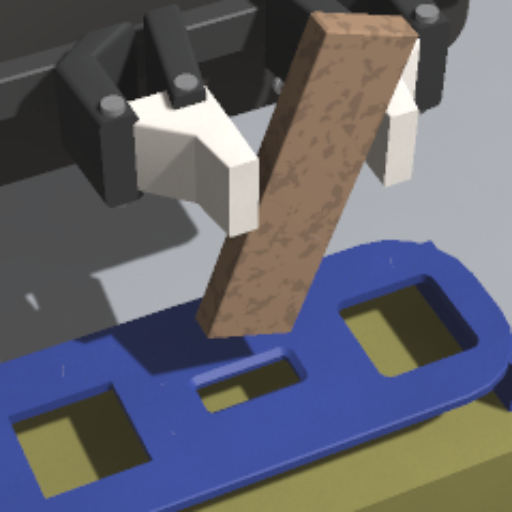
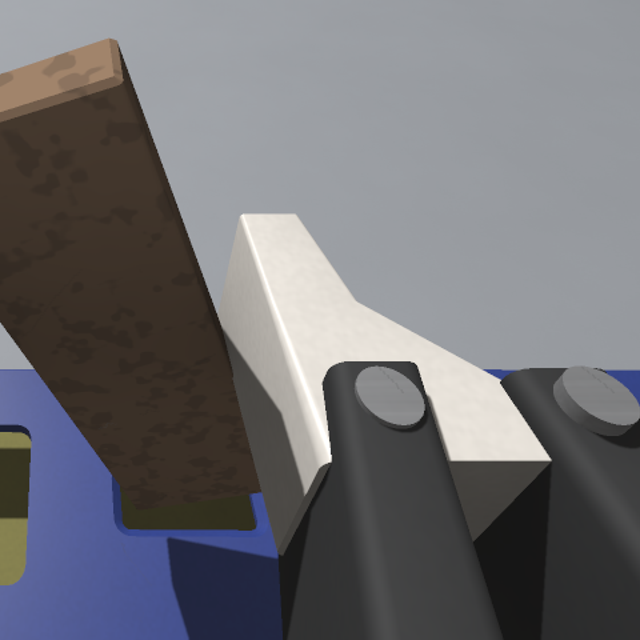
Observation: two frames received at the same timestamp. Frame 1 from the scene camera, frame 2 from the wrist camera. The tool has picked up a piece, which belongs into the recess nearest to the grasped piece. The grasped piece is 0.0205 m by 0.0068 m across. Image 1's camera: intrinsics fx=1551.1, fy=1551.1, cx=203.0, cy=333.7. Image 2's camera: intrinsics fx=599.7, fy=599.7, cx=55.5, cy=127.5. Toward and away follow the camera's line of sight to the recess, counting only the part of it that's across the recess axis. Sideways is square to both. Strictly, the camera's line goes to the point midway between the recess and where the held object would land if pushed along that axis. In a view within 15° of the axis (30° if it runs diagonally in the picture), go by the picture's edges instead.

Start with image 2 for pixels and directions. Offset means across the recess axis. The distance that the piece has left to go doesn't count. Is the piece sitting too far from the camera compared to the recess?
No

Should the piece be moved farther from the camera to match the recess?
Yes

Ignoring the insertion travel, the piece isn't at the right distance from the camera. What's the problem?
It's too close to the camera.

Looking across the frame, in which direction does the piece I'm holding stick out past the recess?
To the right.

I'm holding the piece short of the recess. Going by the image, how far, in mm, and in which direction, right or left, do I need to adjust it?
1 mm, left

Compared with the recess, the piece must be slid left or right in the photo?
Left

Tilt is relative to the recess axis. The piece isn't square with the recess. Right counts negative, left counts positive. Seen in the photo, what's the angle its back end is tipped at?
18°

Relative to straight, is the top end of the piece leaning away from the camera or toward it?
It leans 9 degrees toward the camera.

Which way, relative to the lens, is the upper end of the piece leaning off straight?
Toward the lens

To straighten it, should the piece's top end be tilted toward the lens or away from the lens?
Away from the lens, 9 degrees.
